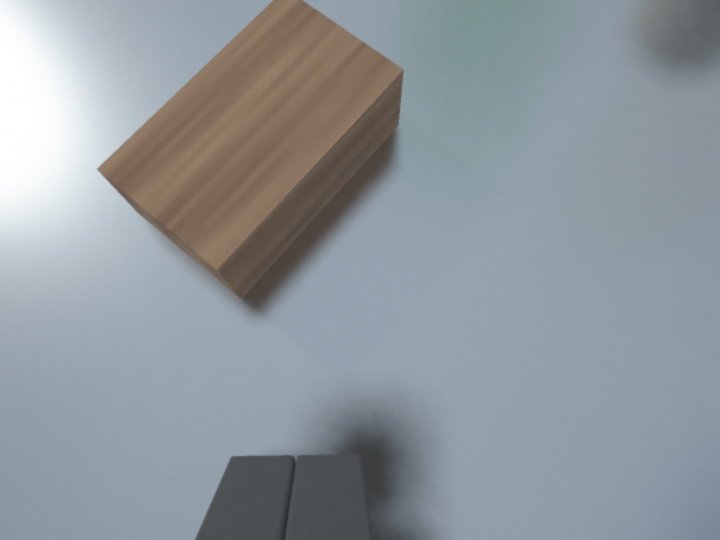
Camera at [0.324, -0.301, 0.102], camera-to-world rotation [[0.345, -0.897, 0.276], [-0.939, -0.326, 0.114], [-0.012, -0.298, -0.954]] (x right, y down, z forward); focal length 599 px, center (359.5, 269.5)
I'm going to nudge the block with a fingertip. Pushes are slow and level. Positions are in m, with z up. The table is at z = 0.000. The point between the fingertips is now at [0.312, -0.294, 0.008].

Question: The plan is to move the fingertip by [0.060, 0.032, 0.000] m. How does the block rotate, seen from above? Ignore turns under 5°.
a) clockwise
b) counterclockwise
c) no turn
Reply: a
